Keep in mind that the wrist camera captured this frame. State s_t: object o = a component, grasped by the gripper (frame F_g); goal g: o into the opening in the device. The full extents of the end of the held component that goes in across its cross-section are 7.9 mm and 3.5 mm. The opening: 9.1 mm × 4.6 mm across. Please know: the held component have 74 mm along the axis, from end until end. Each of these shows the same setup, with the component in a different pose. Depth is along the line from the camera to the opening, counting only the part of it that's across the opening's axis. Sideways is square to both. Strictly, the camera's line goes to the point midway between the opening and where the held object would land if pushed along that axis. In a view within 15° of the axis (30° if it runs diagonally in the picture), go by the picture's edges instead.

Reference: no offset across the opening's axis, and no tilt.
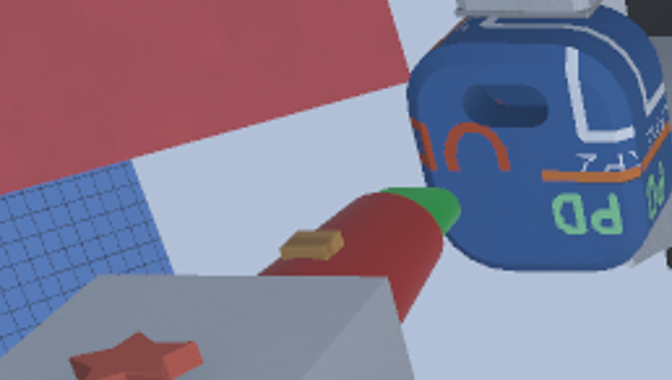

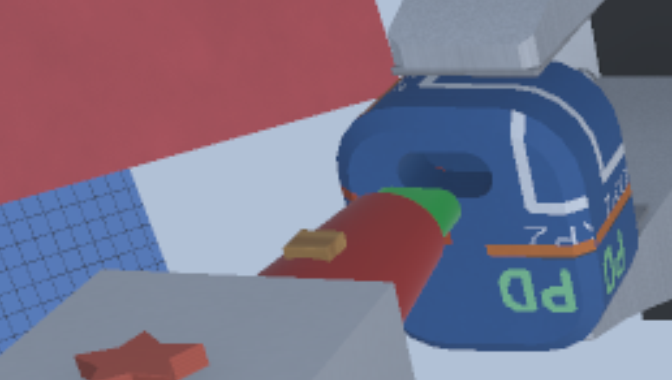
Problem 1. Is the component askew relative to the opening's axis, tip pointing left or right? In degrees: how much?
0°

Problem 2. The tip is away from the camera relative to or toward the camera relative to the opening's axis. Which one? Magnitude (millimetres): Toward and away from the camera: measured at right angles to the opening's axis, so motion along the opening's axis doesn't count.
Away, 0.1 mm

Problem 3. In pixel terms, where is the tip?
[419, 204]

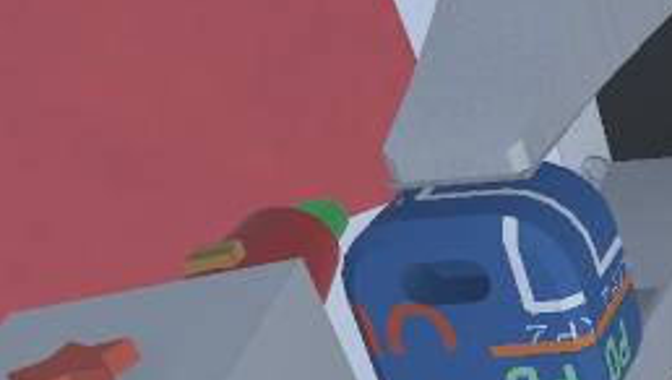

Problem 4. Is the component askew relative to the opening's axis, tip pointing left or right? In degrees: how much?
Left, 6°

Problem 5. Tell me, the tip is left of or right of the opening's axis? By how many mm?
Left, 12.7 mm

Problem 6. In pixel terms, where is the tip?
[305, 220]

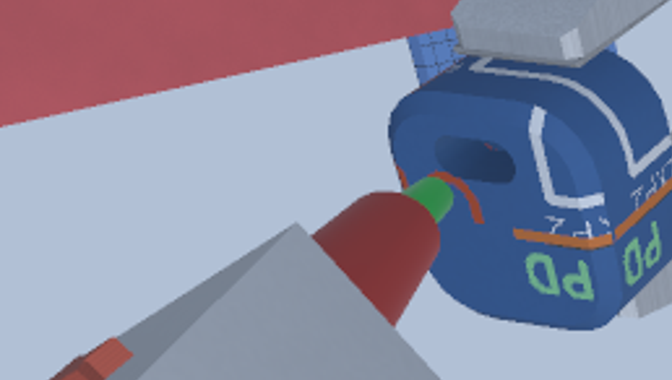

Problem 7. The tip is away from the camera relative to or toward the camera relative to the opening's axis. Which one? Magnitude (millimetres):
Toward, 3.4 mm

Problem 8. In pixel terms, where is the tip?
[417, 204]

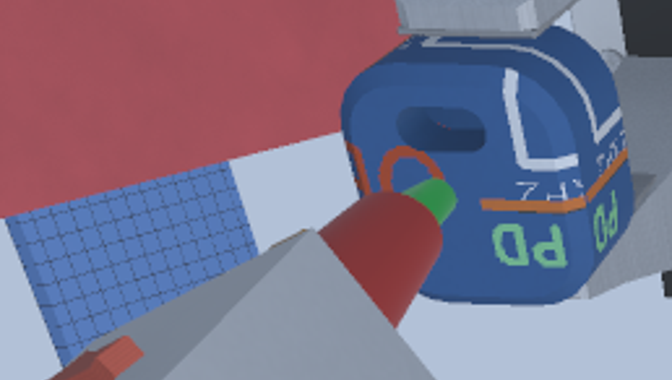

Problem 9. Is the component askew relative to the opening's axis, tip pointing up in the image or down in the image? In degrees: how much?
Up, 2°

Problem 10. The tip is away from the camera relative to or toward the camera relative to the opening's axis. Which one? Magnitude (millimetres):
Toward, 1.7 mm

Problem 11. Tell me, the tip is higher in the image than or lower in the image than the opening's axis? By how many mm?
Lower, 3.5 mm

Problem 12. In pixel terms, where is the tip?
[419, 204]
